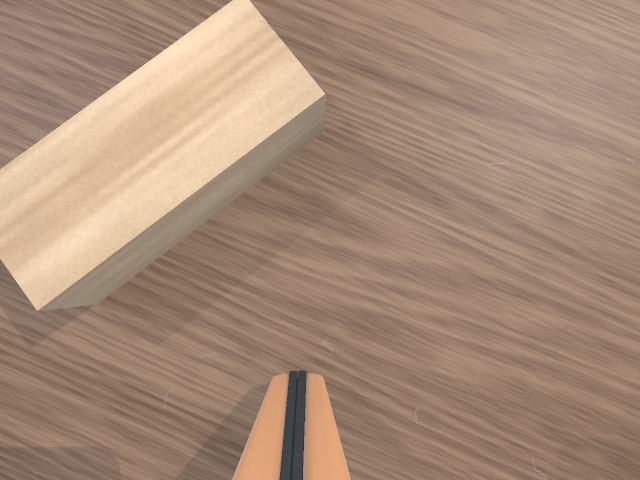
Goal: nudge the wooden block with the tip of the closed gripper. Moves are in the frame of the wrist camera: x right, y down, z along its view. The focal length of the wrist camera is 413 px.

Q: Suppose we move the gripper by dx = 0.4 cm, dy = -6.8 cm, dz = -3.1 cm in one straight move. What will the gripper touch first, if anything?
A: Nothing

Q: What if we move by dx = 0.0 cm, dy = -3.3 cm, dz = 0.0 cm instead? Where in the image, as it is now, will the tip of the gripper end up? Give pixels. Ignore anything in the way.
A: (298, 244)
